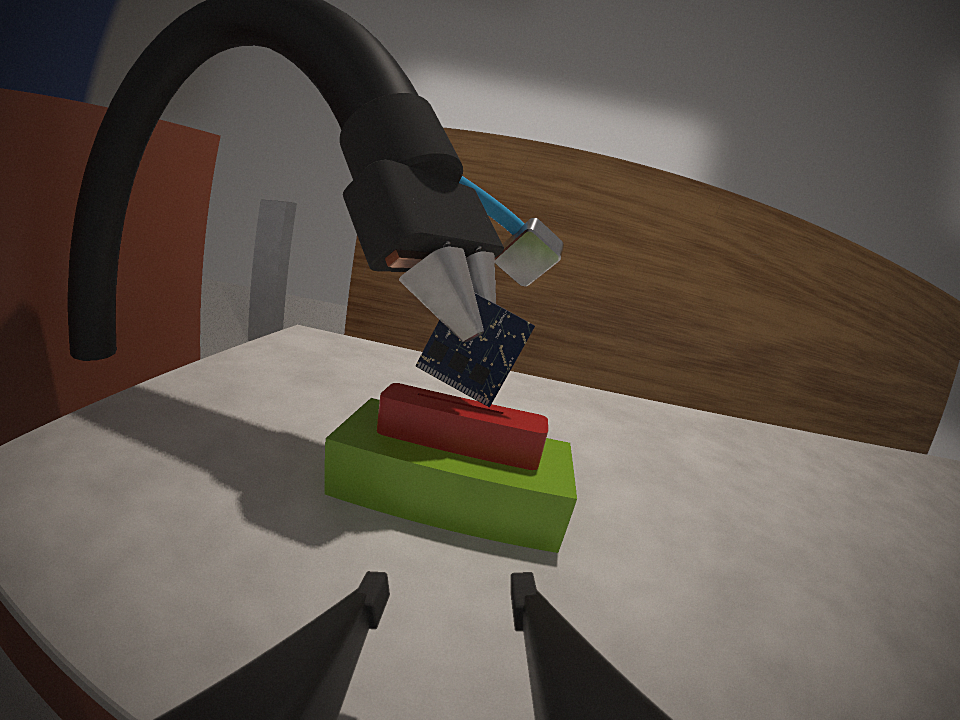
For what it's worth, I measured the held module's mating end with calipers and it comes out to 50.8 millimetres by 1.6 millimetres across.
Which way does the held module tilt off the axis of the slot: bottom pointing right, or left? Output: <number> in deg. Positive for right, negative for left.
-18
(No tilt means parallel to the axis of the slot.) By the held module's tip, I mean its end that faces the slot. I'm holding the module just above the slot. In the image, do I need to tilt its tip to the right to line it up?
Yes
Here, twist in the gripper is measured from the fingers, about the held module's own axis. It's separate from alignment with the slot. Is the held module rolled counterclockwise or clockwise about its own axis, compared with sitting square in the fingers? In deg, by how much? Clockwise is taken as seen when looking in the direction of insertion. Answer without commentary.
counterclockwise, 22 degrees
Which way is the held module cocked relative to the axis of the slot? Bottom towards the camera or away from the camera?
towards
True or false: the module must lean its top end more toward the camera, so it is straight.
True
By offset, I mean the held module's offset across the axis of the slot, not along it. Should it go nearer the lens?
Yes
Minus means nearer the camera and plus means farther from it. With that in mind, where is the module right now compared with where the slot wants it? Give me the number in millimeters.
+3.0 mm
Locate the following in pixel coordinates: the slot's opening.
(460, 403)
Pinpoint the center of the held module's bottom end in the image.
(452, 386)
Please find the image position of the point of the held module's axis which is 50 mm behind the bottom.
(492, 312)
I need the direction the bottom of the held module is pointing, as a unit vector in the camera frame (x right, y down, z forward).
[-0.48, 0.87, 0.10]
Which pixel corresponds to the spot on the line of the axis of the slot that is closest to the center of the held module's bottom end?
(462, 390)
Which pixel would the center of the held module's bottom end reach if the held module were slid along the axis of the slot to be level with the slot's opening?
(450, 400)
